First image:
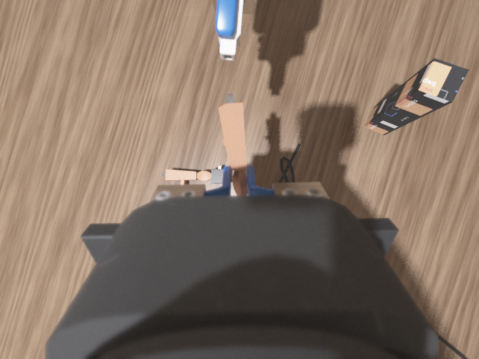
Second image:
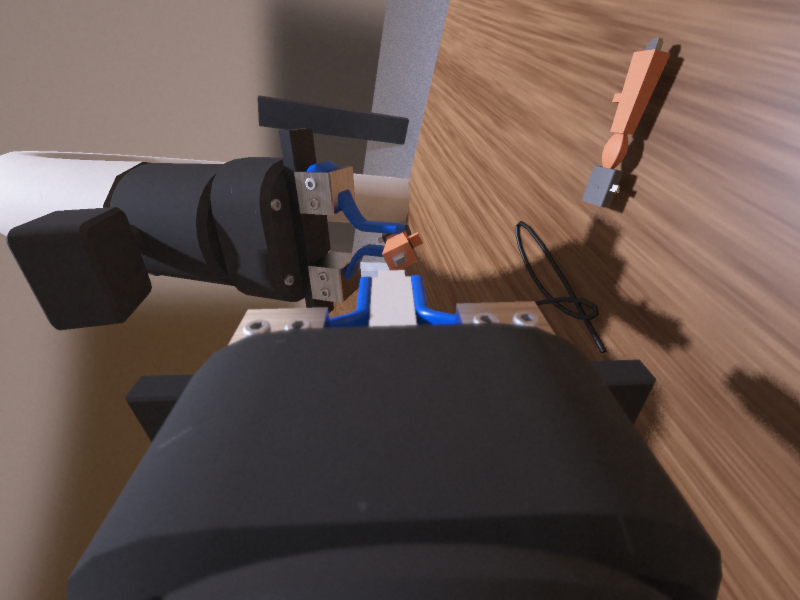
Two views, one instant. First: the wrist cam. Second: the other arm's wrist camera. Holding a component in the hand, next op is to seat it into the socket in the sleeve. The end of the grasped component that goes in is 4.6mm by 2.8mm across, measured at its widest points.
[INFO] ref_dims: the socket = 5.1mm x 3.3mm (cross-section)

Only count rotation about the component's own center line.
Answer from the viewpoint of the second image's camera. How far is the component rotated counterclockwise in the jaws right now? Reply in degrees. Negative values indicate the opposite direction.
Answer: 24
